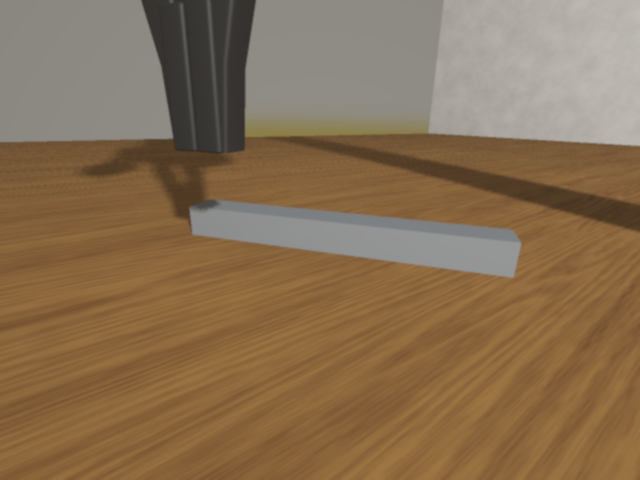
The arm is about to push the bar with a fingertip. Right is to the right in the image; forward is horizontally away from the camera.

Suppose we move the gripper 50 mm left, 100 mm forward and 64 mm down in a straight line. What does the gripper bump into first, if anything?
The bar
